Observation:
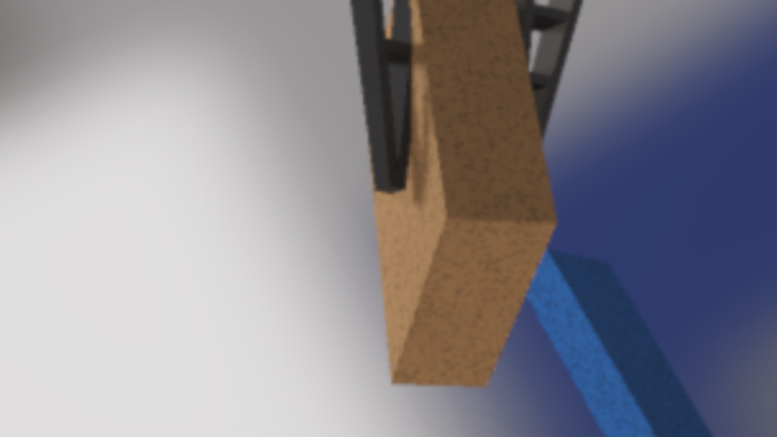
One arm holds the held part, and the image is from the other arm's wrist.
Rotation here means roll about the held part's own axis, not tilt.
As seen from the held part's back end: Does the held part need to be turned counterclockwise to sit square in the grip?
yes
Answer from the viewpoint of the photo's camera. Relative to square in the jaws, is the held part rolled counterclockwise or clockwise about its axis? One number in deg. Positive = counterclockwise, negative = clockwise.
17.3
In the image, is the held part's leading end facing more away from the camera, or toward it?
toward
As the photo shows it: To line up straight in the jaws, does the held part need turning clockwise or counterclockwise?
clockwise
